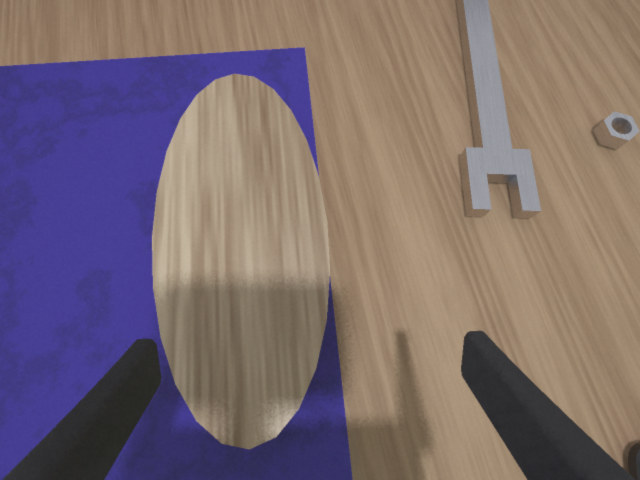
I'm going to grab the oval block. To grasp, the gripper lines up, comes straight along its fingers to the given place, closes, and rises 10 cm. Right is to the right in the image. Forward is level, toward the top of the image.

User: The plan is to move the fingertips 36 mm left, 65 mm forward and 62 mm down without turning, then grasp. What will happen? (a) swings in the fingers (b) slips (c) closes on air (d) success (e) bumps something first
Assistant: d

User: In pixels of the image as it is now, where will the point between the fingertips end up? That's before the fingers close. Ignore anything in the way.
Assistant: [244, 232]

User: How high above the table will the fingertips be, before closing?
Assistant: 23 mm
